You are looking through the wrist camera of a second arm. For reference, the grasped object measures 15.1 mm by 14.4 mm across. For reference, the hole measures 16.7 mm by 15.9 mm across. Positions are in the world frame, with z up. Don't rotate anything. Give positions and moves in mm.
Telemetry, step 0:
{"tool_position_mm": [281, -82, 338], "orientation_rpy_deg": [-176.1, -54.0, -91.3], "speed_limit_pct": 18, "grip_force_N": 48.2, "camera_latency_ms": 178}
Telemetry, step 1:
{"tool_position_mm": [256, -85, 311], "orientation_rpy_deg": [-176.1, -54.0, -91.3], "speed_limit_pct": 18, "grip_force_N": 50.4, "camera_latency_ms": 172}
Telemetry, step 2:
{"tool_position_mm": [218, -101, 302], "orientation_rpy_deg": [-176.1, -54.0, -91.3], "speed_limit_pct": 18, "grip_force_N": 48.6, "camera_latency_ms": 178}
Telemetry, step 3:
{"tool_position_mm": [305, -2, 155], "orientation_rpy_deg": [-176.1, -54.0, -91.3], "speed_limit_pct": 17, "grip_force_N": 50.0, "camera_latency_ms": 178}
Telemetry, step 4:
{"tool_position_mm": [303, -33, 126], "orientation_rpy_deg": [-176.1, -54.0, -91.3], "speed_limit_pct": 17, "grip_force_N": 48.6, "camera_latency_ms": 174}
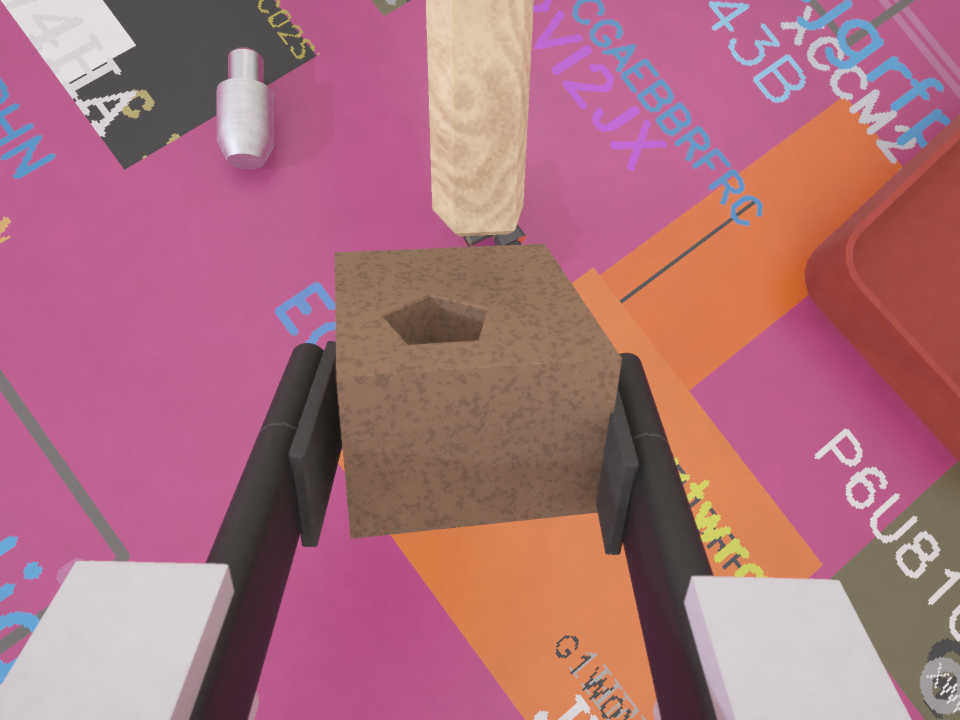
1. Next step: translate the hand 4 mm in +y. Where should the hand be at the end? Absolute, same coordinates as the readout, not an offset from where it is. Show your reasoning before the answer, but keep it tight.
Now at [303, -33, 126]
Move by [0, 4, 0]
x: 303 + 0 = 303
y: -33 + 4 = -29
z: 126 + 0 = 126
Answer: [303, -29, 126]
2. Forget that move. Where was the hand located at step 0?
[281, -82, 338]
